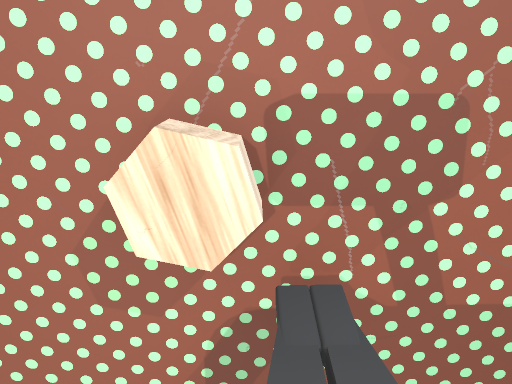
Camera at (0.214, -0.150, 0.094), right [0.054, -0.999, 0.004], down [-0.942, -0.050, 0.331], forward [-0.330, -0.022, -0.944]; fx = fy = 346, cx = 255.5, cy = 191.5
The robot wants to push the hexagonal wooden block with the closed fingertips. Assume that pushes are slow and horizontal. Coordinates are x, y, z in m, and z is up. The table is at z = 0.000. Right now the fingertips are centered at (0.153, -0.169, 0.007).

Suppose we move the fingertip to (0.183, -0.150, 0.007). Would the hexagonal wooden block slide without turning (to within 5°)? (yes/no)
no

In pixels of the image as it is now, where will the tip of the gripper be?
(250, 195)
